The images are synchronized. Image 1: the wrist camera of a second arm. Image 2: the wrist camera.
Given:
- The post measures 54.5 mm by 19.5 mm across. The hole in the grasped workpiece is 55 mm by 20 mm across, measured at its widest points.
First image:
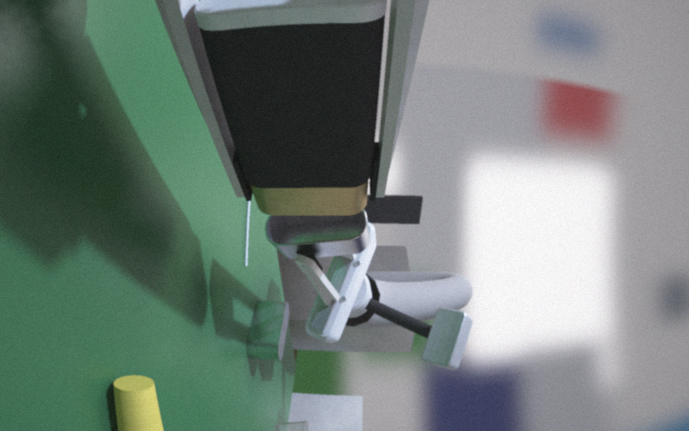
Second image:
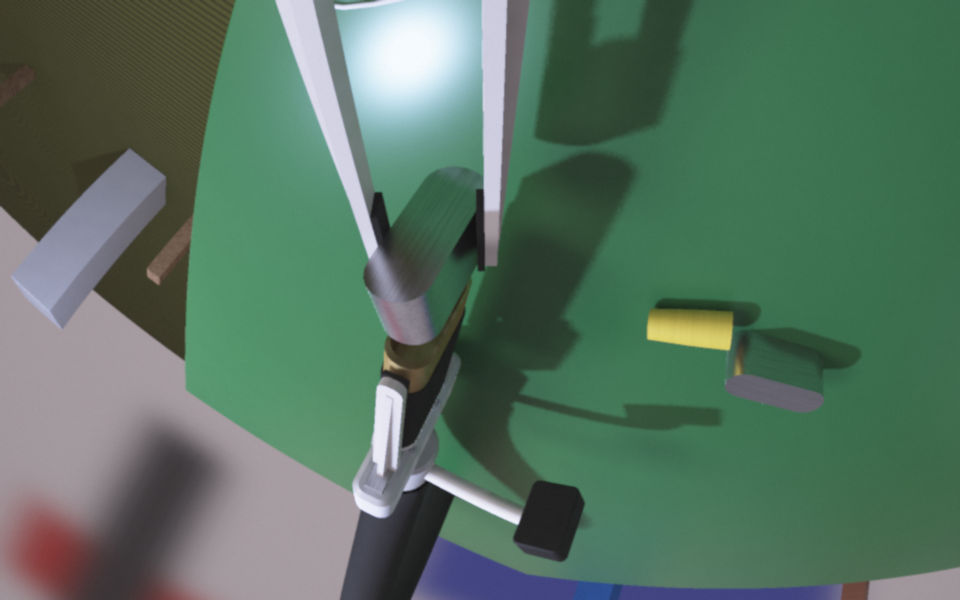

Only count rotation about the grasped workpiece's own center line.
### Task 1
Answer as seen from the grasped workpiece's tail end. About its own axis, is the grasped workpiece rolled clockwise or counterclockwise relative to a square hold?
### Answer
clockwise
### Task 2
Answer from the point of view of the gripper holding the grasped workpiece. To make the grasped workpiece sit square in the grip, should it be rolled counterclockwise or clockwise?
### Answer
counterclockwise
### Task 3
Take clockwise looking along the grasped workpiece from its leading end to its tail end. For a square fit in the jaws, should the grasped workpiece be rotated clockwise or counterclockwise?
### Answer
clockwise
